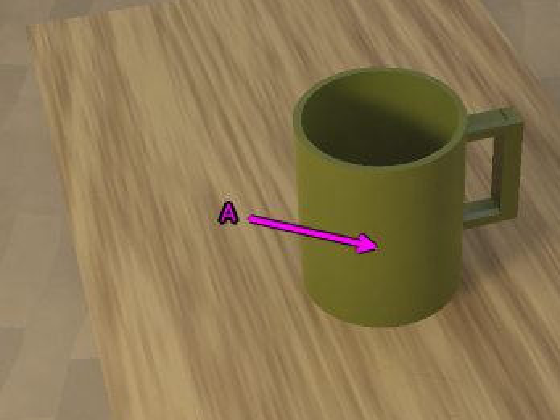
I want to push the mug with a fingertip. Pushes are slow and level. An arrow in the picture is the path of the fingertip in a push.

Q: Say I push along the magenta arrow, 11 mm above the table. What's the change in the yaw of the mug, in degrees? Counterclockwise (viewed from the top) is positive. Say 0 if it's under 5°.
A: 0
